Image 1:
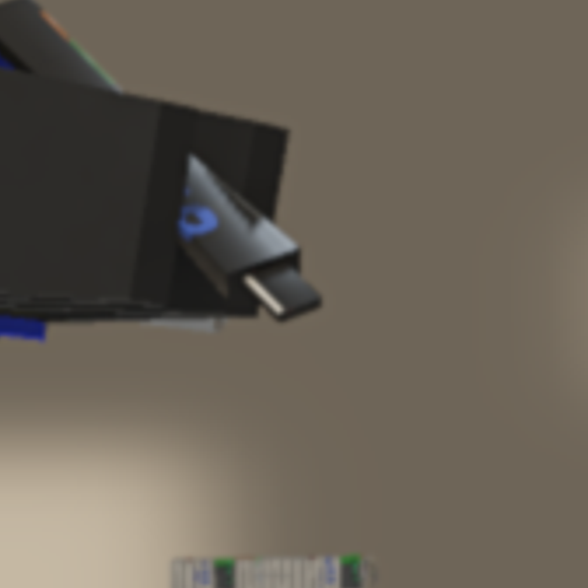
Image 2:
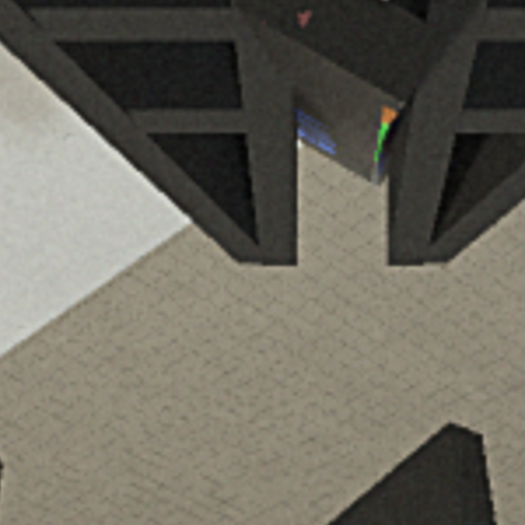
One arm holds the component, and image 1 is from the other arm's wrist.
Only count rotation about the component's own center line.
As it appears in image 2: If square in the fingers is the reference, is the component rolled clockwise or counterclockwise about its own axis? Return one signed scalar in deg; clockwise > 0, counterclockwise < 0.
29

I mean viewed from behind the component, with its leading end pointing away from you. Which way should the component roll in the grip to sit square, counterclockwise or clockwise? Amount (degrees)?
counterclockwise, 29°

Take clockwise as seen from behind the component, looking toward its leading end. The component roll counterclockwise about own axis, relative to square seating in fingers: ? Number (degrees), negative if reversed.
-29

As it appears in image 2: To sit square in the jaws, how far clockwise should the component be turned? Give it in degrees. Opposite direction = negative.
-29
